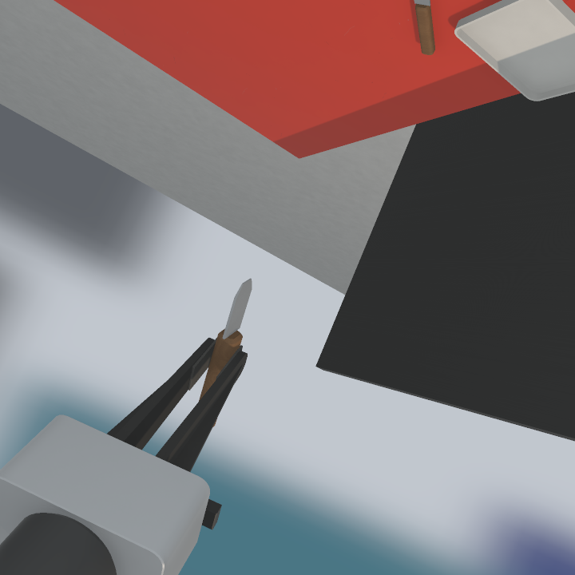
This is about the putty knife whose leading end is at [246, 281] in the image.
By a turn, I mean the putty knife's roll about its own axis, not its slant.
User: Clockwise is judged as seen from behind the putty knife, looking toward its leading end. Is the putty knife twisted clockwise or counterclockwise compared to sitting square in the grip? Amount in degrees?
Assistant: 10.6 deg counterclockwise
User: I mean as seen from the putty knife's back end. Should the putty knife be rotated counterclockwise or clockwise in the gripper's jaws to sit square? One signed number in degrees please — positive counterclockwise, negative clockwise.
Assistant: -10.6
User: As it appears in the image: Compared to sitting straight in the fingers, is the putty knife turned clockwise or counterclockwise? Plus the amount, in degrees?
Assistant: 10.6 deg clockwise
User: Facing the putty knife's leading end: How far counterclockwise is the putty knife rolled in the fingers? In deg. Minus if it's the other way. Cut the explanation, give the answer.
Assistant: -10.6
